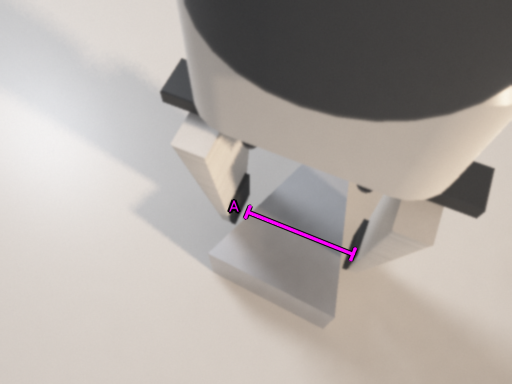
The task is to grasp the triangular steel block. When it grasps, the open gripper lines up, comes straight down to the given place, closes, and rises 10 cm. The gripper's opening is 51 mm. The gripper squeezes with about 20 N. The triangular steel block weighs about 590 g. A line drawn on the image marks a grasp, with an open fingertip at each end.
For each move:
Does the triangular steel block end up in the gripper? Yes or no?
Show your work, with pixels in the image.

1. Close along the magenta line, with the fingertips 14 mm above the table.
Open fingertips: (247, 212) and (352, 254)
Way in: clear.
The fingers overlap it by 16 mm from their tips.
Width at the pads: 41 mm
Once gripped, the pads press on it about 15° from head-on.
Weight: about 590 g
Center of mass: (298, 232), 1 mm horizontally from the middle of where it's gripped
The pads can hold that.
Answer: Yes
